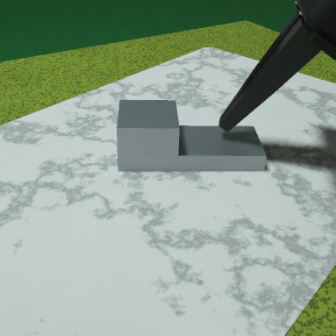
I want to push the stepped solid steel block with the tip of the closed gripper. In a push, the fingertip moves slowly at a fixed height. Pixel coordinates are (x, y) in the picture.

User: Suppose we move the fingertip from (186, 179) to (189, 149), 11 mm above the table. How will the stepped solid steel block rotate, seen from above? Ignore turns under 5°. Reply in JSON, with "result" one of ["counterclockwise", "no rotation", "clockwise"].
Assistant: {"result": "counterclockwise"}
